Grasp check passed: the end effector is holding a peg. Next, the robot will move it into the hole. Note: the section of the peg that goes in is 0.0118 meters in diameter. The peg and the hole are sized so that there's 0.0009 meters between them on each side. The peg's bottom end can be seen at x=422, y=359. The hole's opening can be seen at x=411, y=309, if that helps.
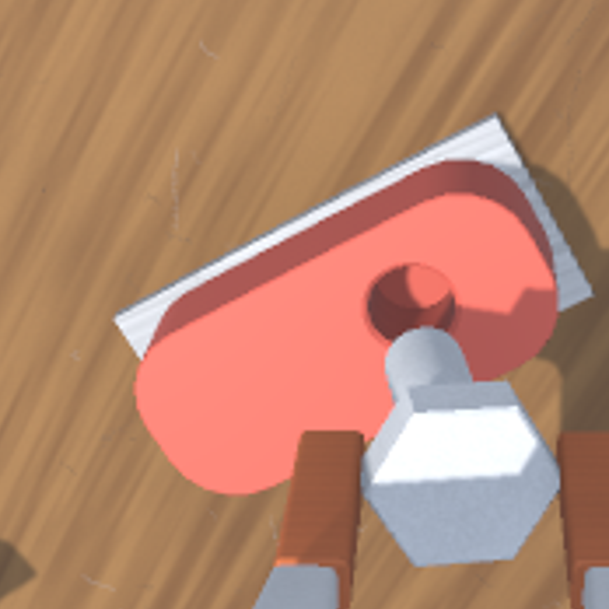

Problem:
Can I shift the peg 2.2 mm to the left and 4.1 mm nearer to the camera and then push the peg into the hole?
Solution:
Not yet. Tilt the peg's back end 10 degrees to the left, pivoting on its tip. Then make that move, and push it straight in.
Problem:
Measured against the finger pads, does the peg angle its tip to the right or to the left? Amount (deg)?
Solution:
left, 10 degrees
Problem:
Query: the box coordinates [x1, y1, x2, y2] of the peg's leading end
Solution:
[394, 333, 450, 384]
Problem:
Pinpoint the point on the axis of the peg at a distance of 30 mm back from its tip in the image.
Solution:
x=454, y=456
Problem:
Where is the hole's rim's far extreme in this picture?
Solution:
x=408, y=349
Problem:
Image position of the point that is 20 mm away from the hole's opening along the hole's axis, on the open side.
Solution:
x=406, y=364
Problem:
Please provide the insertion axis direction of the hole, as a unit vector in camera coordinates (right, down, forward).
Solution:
[-0.03, -0.43, 0.90]
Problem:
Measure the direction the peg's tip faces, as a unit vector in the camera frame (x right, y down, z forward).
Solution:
[-0.19, -0.43, 0.88]
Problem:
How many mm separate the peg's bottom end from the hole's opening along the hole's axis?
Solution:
9.0 mm
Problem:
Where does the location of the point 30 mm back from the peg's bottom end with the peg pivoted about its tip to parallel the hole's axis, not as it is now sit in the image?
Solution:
x=416, y=455
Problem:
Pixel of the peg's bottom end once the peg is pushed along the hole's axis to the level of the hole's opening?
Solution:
x=423, y=334
